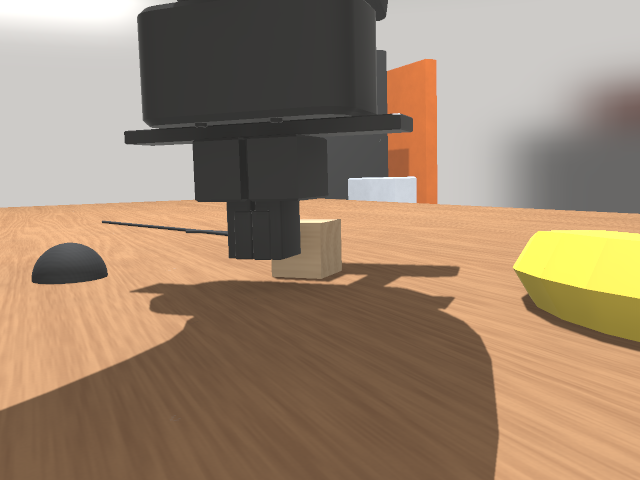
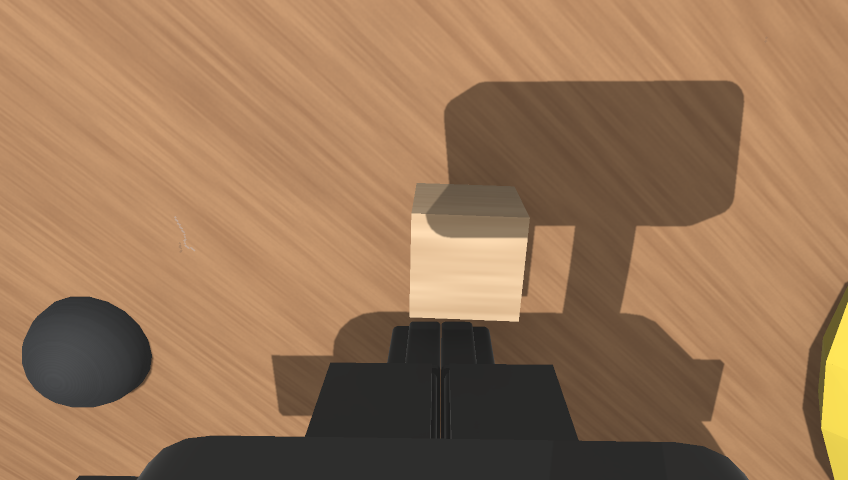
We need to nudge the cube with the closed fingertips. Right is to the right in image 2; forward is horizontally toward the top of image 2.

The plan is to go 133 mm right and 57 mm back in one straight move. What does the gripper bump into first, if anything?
The banana
